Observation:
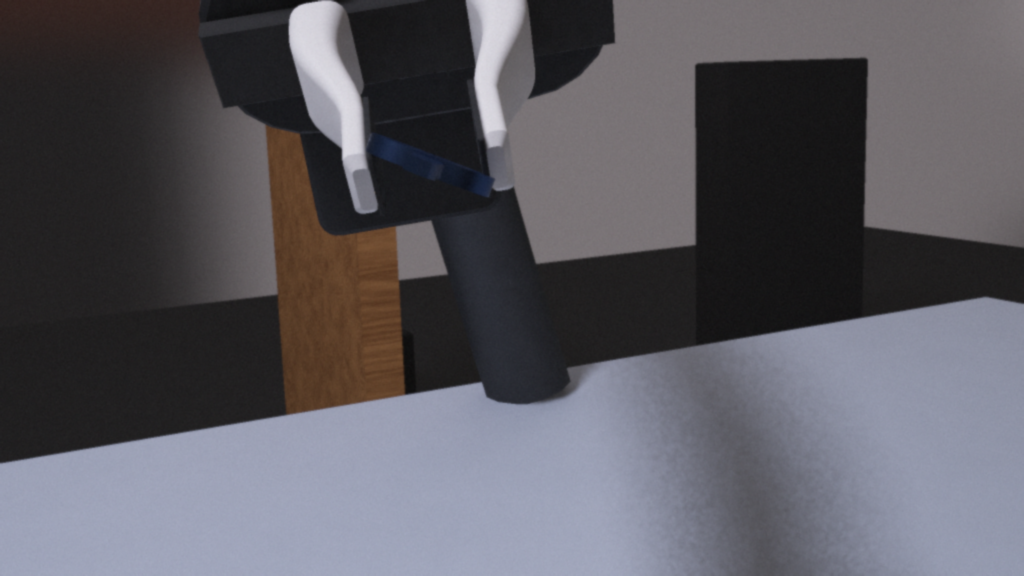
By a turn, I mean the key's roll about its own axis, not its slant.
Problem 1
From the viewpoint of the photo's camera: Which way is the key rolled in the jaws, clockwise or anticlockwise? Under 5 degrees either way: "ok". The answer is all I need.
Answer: clockwise
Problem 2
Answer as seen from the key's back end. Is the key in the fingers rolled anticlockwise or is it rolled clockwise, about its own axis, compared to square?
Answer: anticlockwise
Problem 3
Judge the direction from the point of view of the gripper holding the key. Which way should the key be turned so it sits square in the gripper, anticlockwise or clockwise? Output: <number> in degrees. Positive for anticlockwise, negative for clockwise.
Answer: -30
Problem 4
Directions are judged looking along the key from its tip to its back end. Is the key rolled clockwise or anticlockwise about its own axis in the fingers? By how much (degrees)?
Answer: clockwise, 30 degrees
